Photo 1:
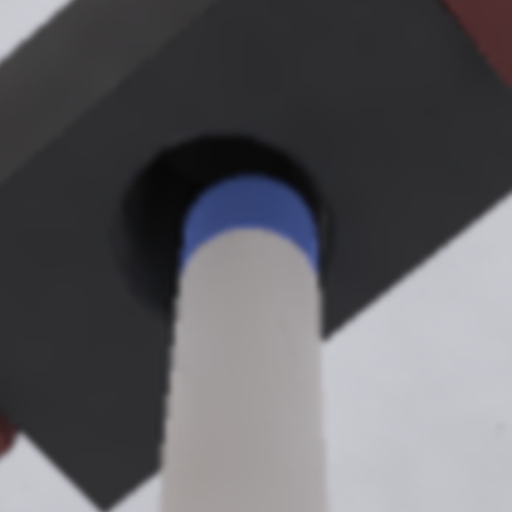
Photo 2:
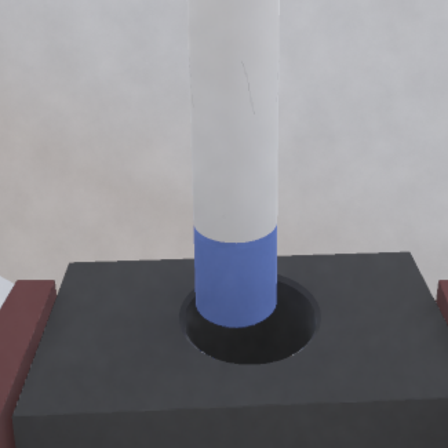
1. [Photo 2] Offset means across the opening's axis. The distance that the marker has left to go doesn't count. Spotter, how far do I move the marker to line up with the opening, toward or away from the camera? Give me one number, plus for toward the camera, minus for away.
+1.6 mm

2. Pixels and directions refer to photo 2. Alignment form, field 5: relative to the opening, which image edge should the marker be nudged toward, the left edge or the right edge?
Right edge
